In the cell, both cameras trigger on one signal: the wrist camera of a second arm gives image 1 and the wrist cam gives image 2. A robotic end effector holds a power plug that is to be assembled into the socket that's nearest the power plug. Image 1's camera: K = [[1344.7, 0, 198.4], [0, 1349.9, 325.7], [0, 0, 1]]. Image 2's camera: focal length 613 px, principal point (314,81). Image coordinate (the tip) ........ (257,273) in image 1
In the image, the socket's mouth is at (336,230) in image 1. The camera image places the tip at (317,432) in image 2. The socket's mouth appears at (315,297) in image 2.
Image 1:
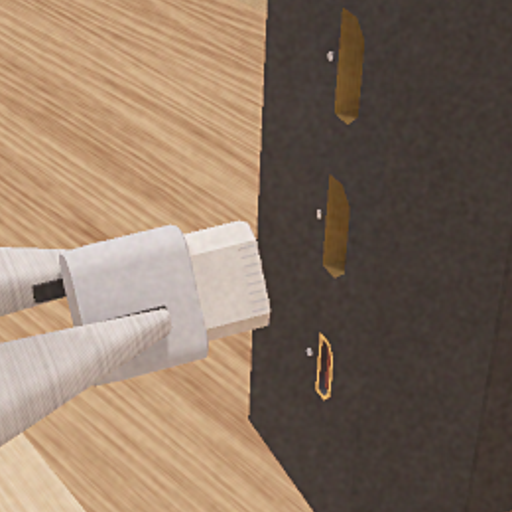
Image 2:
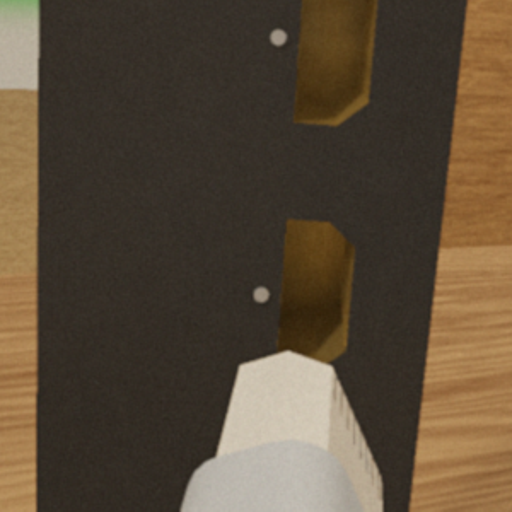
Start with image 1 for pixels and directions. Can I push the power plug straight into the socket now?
No. Tilt the power plug's back end 3° up in the image and 6° closer to the camera, pivoting on its tip. Roll it 26° clockwise, as seen from its back end. Shift the power plug 5.6 mm up in the image and 3.2 mm closer to the camera. Then push it straight in.
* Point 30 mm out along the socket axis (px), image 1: (208,256)
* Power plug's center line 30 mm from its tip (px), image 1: (122,308)
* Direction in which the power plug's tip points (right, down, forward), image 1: [0.94, -0.25, 0.22]
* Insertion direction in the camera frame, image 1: [0.93, -0.20, 0.32]
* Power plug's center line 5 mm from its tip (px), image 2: (314,470)
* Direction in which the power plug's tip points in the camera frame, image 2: [0.06, -0.25, 0.97]
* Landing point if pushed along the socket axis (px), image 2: (315,339)
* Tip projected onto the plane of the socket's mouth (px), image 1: (335,257)
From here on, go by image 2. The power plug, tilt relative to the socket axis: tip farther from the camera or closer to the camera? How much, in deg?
Closer, 5°
